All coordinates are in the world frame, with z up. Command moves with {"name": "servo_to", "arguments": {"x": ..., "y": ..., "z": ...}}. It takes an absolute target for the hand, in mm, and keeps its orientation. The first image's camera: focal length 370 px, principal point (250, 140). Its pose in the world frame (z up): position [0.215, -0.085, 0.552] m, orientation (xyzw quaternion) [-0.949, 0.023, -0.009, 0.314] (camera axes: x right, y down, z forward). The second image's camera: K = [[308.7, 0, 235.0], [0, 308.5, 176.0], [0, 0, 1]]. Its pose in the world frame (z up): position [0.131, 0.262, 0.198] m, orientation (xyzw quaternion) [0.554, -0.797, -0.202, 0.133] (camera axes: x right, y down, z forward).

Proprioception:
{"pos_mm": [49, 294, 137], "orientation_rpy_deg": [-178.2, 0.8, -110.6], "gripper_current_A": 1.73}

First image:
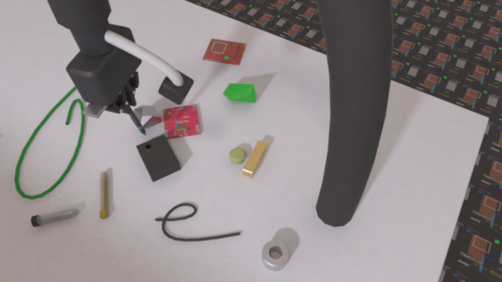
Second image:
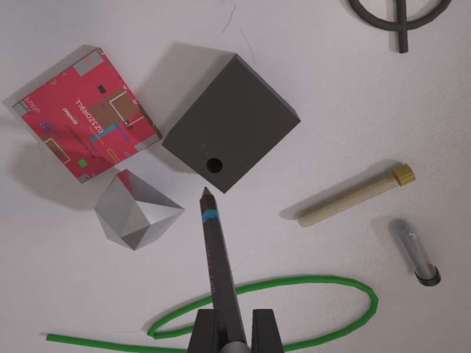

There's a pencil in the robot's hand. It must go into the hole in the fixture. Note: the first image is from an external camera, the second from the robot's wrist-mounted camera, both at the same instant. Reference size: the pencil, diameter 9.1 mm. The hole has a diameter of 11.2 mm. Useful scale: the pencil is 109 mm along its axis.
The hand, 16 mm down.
{"name": "servo_to", "arguments": {"x": 49, "y": 294, "z": 121}}
